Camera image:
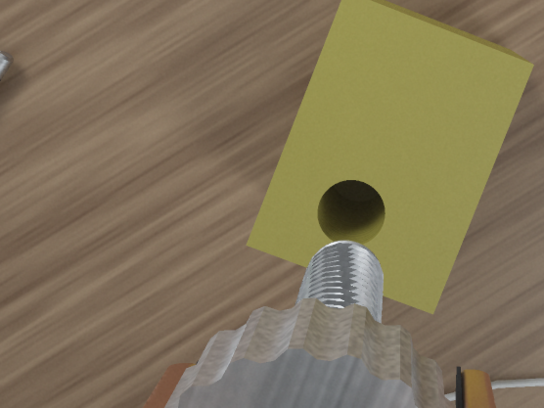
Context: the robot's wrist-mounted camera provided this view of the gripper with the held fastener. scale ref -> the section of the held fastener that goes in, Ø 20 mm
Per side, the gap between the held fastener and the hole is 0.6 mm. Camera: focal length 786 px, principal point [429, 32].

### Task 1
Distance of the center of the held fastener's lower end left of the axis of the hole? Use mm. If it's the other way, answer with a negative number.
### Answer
-1.6

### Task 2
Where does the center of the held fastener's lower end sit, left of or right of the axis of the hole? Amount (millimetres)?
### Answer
right, 1.6 mm

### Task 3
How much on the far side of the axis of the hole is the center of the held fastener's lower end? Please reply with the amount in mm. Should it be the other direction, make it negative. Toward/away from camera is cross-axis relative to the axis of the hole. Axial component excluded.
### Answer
+2.0

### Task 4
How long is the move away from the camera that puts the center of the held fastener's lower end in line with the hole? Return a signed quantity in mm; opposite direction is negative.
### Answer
-2.0

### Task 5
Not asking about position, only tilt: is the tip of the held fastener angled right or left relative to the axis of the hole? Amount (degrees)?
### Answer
0°

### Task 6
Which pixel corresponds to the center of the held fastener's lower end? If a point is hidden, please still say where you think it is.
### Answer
[344, 276]

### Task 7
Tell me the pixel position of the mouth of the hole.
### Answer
[351, 213]

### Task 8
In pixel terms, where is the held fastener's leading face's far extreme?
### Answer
[338, 310]

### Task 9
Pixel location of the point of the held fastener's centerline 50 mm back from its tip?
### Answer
[326, 375]

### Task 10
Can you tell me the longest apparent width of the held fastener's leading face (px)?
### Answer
71 px

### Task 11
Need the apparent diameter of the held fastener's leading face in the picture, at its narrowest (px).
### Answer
69 px

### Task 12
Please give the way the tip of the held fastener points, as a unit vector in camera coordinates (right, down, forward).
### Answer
[-0.04, -0.07, 1.00]

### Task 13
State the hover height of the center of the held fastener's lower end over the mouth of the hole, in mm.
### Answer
46.3 mm

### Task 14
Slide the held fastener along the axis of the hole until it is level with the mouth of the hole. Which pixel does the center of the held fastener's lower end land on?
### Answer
[355, 220]
